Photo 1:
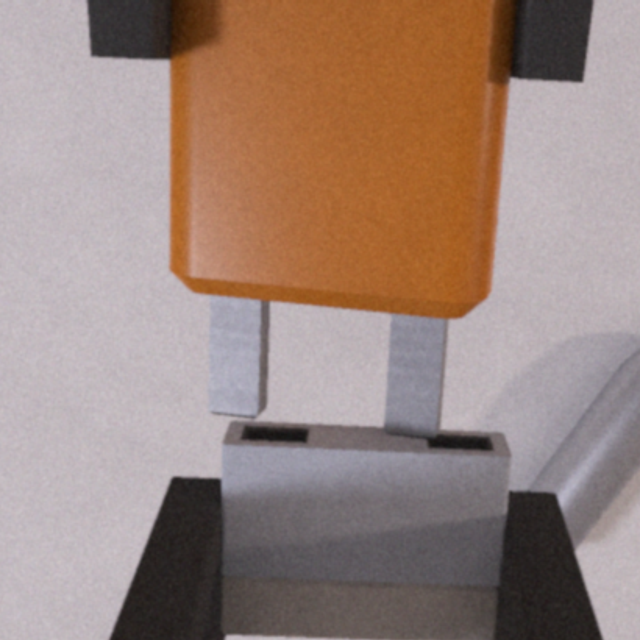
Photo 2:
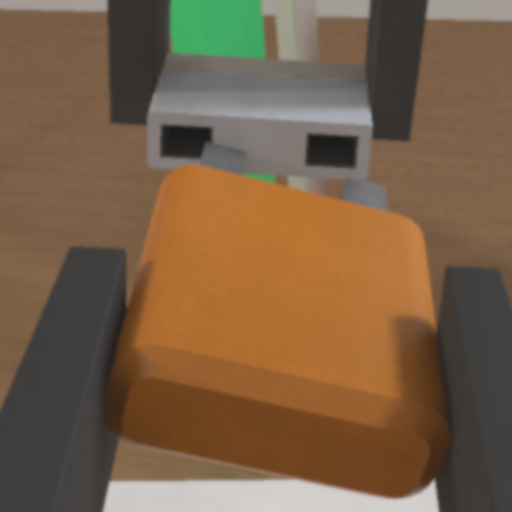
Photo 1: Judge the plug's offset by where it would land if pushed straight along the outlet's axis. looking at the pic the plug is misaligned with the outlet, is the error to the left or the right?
to the left

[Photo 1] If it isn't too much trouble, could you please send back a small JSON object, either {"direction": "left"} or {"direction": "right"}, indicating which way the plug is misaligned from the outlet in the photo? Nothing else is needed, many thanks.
{"direction": "left"}

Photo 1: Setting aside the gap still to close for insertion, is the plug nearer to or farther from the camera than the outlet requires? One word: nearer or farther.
farther
